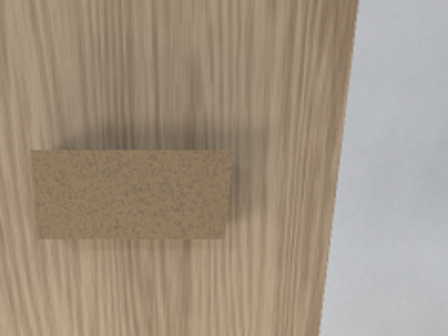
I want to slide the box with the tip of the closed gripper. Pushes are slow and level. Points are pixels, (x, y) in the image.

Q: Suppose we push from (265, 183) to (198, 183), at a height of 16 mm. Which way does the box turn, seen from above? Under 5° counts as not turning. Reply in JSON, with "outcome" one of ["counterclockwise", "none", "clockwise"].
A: {"outcome": "none"}
